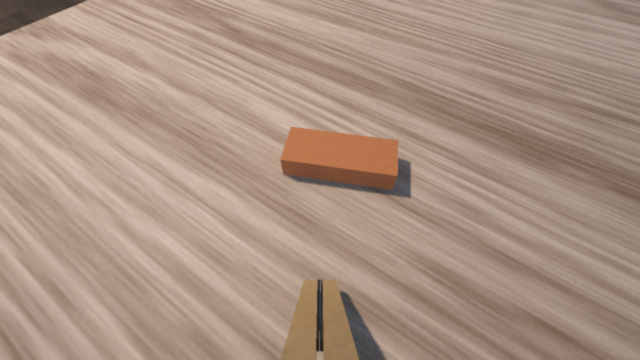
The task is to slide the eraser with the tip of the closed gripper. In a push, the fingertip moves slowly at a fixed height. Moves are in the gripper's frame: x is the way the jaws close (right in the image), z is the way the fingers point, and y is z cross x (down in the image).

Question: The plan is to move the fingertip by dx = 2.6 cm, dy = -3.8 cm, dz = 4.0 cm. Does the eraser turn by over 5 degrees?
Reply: Yes

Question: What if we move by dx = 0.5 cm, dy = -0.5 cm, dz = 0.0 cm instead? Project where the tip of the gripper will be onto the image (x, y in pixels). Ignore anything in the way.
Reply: (334, 271)
